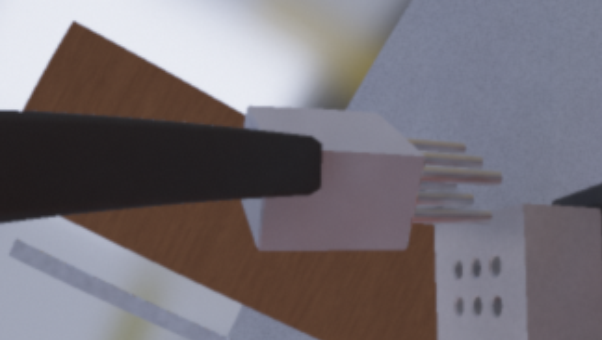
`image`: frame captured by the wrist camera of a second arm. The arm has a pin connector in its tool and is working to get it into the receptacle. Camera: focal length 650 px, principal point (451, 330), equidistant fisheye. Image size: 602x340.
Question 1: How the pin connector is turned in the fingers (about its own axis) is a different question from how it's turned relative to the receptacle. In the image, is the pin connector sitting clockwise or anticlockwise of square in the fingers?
clockwise
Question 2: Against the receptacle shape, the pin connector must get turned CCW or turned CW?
CCW
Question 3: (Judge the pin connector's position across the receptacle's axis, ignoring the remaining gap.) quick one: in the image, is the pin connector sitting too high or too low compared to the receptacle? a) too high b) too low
a
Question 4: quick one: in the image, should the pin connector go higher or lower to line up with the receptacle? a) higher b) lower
b
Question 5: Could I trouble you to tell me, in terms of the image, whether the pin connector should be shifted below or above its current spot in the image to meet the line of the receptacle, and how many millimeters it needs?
Below, 13.7 mm
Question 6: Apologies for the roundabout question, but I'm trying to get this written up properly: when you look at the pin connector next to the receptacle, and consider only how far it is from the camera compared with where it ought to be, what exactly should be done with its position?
Move it farther from the camera
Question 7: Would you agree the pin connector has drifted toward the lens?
Yes
